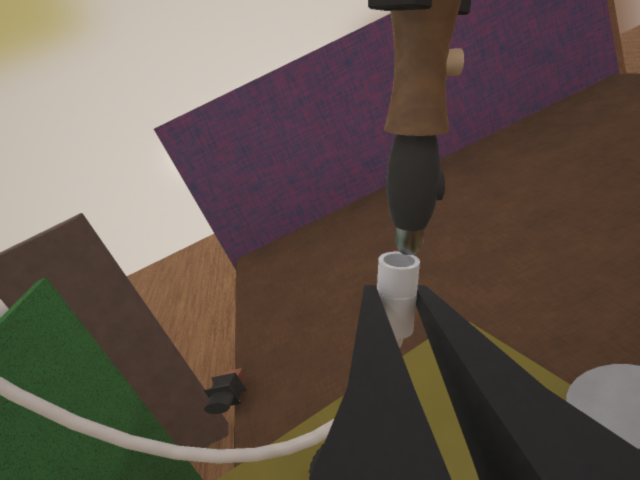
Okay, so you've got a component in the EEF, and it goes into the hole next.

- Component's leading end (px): [408, 251]
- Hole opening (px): [399, 260]
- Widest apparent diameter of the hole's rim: 32 px
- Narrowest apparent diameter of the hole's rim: 13 px
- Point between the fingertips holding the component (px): [422, 11]
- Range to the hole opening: 13.8 cm
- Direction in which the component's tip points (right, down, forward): [0.02, 0.92, 0.40]
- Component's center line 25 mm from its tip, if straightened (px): [415, 168]
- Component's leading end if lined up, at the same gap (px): [399, 251]
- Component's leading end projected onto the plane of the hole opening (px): [407, 260]
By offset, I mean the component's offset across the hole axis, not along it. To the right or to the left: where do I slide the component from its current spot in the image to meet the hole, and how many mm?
To the left, 2 mm
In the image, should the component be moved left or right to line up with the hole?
Left
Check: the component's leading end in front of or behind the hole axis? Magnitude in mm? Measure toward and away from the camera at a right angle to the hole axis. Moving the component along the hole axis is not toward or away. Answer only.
1 mm behind
